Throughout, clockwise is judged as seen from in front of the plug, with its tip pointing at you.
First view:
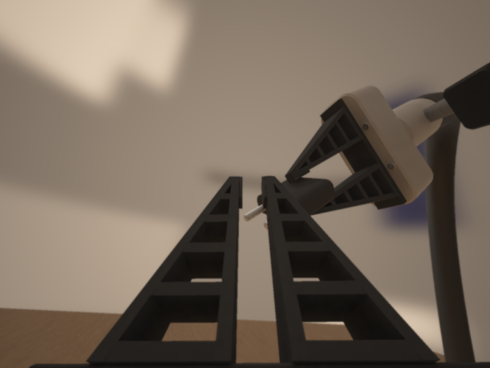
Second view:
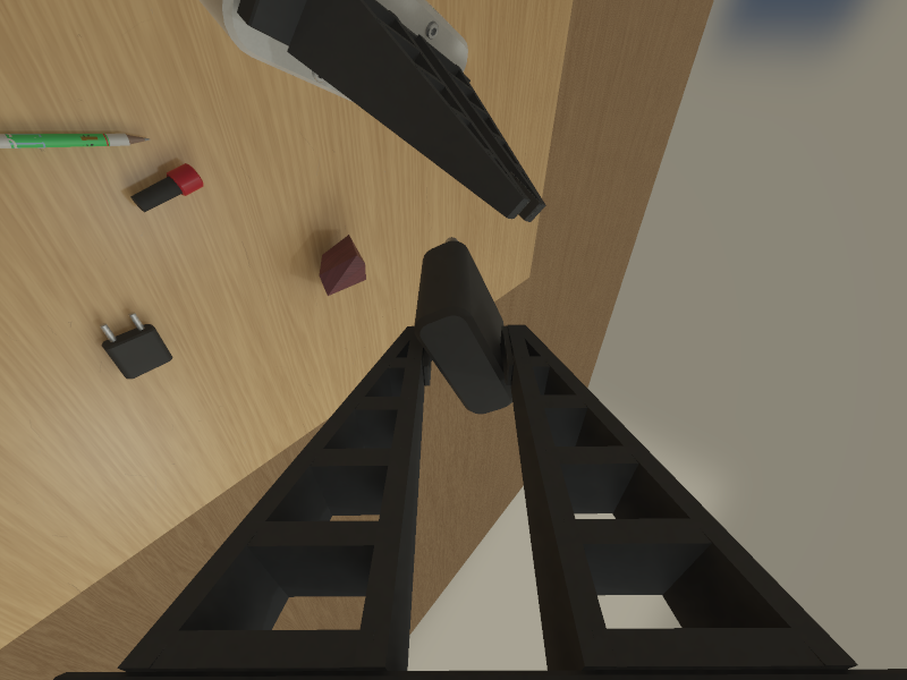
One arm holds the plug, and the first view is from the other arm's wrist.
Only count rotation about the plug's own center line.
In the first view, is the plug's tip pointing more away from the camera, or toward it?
Toward
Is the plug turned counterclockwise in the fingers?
No
